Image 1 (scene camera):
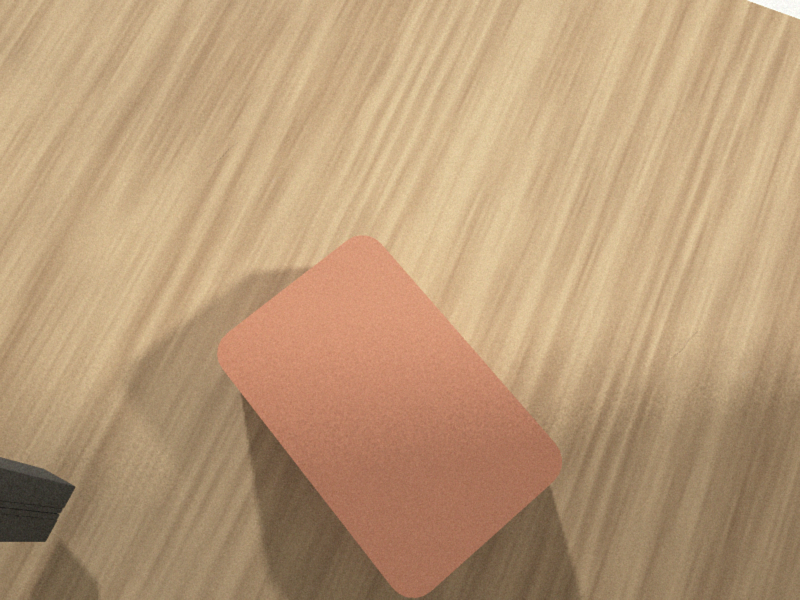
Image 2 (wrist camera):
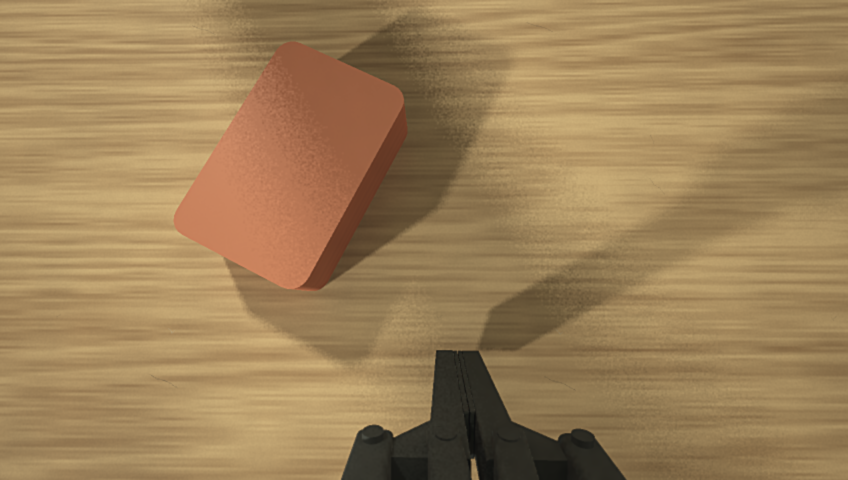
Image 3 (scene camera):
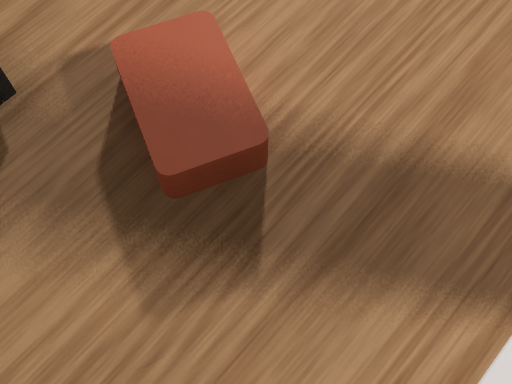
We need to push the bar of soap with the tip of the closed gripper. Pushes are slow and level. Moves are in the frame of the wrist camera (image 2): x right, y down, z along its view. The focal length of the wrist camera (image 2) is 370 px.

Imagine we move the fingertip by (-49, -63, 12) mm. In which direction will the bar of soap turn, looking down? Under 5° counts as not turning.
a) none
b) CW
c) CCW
a
